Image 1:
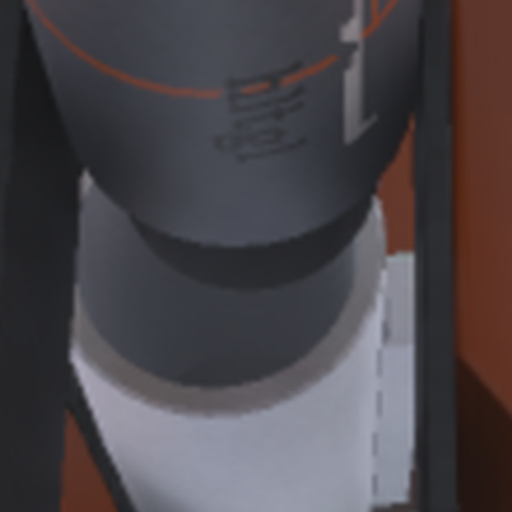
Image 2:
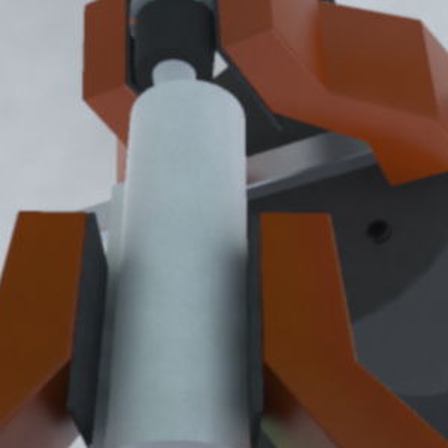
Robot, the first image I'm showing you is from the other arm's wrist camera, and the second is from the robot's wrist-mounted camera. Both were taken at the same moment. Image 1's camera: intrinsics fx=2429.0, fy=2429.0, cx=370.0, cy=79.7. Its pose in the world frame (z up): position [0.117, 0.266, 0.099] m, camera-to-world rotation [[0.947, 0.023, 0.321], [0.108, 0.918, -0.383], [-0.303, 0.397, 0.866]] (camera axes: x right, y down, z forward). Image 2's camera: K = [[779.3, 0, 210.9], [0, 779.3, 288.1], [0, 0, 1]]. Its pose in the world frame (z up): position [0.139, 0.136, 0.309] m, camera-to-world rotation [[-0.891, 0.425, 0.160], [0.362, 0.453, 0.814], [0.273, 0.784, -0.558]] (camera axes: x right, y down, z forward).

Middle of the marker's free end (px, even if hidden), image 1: (256,215)
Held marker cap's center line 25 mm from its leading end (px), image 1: (234,371)
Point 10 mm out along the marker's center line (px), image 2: (170,159)
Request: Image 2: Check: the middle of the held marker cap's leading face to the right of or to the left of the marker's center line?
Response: Right
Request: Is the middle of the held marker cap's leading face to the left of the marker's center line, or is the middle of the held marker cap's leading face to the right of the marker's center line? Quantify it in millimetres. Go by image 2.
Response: 2 mm right
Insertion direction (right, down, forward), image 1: [0.00, -0.38, -0.92]
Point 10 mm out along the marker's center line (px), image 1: (263,274)
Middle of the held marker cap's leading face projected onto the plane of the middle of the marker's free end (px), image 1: (212,235)
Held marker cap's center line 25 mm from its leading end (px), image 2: (183,251)
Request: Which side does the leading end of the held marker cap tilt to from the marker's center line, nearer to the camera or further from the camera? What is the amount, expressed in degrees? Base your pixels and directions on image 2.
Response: 1.0 degrees further
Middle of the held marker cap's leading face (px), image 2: (187,119)
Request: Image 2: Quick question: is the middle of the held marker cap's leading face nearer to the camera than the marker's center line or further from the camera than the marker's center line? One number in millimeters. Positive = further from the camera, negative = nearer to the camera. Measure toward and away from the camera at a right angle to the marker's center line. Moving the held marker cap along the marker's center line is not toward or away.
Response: 0
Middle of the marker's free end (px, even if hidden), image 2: (172,109)
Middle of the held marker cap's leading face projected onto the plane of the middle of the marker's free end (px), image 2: (188,109)
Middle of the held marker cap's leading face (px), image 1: (215,248)
